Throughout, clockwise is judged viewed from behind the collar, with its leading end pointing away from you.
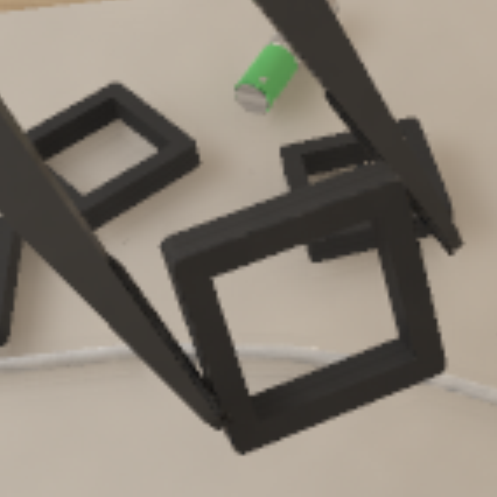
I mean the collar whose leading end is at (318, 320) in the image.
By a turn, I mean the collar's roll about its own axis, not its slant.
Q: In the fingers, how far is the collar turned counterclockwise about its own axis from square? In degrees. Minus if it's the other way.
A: 20
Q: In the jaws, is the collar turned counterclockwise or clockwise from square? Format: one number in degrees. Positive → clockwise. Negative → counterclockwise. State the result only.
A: -20
